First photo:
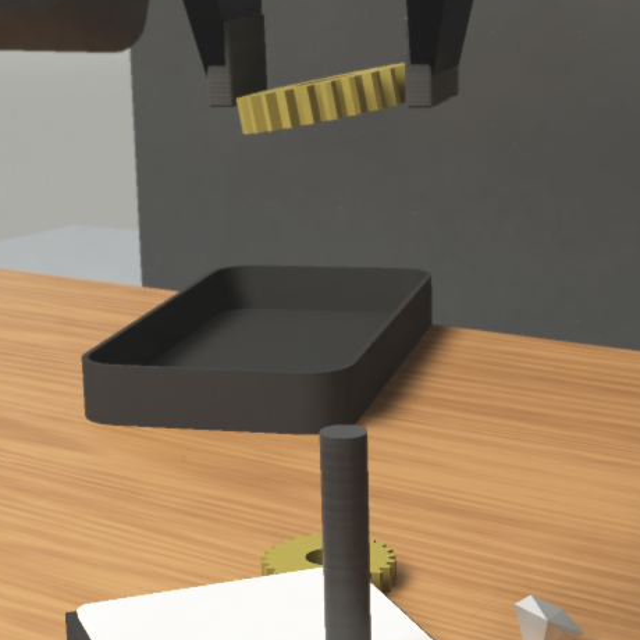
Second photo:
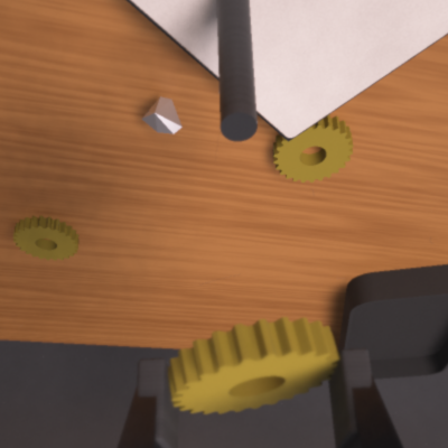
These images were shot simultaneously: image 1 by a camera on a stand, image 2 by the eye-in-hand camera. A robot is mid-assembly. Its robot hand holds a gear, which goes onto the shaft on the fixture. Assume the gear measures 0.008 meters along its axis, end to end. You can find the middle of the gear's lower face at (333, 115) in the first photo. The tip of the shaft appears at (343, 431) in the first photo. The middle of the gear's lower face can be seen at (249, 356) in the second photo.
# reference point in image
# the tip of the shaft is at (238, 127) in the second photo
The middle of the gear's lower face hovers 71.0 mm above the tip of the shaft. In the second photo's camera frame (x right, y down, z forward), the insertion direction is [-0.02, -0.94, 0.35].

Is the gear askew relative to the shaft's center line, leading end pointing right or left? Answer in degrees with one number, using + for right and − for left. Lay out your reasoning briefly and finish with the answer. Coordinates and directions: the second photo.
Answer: Leading end at (249, 356)
10 mm back along its center line: (259, 396)
If it were straight, that would be at (251, 397)
The difference has a component of 7.7 px right
At about 4.4 px/mm, that's 7.7 / 4.4 = 1.8 mm
Its tail end leans asin(1.8 / 10) = 10° that way, so its leading end points left
=> -10
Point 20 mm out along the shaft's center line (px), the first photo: (341, 345)
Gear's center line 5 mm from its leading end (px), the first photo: (328, 91)
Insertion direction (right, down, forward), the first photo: [0.04, 0.97, 0.22]
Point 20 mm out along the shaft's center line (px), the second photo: (241, 184)
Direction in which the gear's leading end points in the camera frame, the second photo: [-0.20, -0.91, 0.36]
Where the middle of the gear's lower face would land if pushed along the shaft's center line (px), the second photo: (238, 122)
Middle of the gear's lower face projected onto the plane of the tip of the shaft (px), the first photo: (340, 433)
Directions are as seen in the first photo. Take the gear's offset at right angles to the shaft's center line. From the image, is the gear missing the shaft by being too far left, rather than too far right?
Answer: Yes
